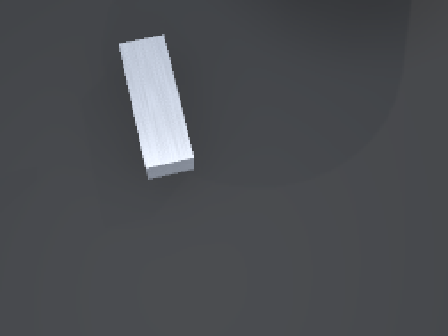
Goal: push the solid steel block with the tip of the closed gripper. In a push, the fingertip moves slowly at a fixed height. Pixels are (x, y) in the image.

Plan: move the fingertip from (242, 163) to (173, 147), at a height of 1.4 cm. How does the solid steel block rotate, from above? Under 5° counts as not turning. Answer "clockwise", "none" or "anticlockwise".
clockwise
